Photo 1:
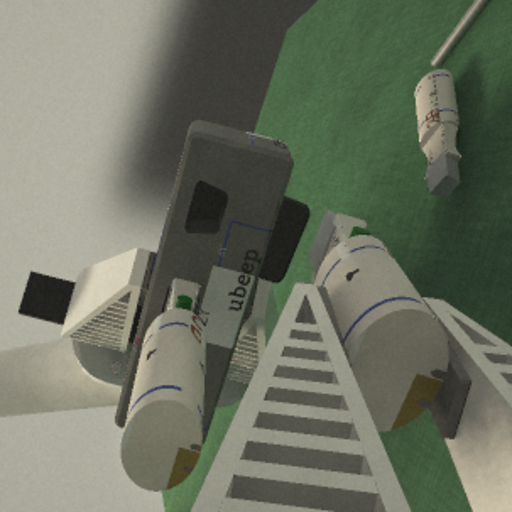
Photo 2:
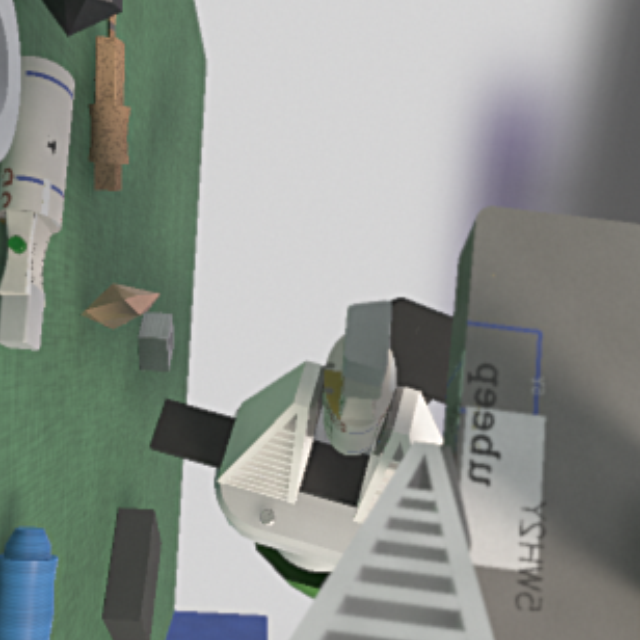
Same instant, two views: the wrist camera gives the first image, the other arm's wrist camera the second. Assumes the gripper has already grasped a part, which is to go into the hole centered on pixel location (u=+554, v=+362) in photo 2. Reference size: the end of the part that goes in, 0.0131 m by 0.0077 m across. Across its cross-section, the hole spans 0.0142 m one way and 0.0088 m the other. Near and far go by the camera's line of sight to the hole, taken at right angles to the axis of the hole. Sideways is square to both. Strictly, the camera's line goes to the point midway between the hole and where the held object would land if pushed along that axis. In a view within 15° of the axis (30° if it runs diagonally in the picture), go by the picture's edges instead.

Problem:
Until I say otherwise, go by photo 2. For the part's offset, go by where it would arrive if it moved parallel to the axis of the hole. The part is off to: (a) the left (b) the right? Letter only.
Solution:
a
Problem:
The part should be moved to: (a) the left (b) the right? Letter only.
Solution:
b
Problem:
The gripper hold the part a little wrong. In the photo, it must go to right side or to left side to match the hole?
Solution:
Right side
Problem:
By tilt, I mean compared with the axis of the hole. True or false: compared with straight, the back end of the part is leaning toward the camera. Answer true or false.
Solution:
false
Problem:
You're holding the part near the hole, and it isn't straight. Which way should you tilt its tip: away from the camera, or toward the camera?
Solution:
away
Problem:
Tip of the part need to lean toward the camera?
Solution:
No
